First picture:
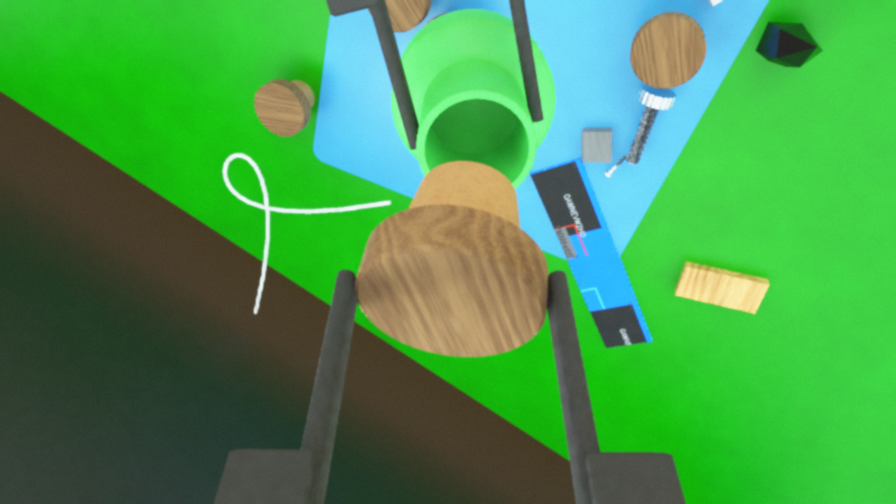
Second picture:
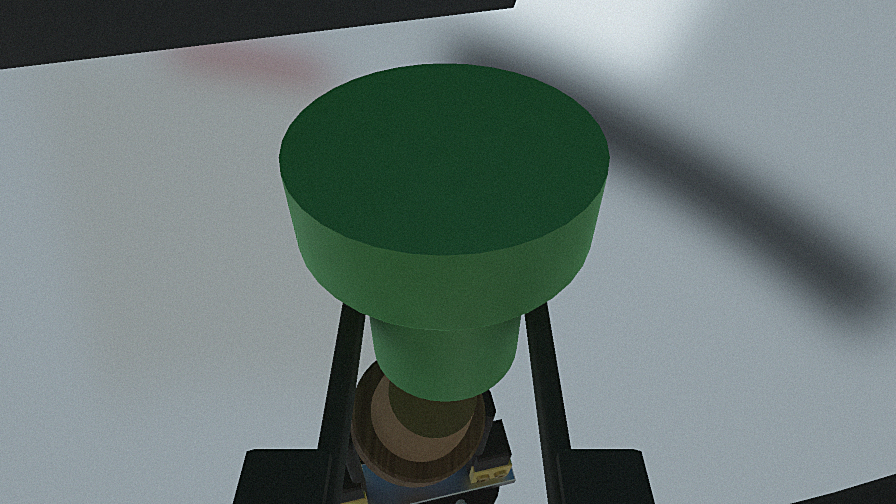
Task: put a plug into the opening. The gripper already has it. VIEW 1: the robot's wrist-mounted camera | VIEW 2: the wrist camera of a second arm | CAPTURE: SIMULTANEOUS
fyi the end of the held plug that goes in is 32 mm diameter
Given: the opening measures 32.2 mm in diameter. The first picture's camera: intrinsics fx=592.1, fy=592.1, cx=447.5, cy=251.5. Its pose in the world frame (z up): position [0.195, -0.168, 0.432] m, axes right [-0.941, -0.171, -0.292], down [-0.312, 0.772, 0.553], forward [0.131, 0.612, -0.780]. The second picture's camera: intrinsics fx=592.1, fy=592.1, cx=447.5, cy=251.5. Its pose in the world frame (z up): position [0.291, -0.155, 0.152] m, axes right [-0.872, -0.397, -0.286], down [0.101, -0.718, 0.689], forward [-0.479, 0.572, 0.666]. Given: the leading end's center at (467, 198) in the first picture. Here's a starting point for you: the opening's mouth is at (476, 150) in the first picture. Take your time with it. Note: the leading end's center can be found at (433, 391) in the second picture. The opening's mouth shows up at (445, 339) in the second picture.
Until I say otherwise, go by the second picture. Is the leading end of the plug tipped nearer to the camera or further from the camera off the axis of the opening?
Nearer
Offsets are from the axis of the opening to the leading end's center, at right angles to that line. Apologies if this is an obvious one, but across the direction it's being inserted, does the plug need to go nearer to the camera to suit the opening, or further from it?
nearer
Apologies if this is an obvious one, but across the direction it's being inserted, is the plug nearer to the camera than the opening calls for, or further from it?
further
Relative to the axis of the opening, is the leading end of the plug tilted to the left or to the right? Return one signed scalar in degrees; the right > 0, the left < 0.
+11
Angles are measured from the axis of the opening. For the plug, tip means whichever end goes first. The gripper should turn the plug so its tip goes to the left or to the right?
So the tip goes to the left.
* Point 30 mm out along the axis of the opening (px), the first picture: (479, 193)
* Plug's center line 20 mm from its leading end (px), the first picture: (457, 255)
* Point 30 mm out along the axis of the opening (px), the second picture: (445, 401)
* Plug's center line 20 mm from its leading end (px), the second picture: (422, 407)
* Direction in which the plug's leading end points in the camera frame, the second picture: [0.21, -0.46, -0.86]
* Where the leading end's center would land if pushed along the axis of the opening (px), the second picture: (431, 334)
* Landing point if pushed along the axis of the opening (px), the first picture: (466, 157)
